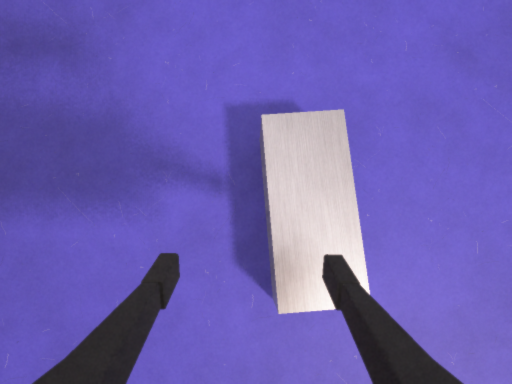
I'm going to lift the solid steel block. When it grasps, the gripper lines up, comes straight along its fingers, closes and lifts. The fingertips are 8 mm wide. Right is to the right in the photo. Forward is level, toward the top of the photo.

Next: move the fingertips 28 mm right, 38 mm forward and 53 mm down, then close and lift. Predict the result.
A finger hits the solid steel block on the way in.

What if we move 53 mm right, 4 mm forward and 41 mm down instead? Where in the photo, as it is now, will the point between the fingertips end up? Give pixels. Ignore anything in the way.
(347, 253)

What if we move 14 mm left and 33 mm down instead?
(224, 261)

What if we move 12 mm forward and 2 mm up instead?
(251, 235)
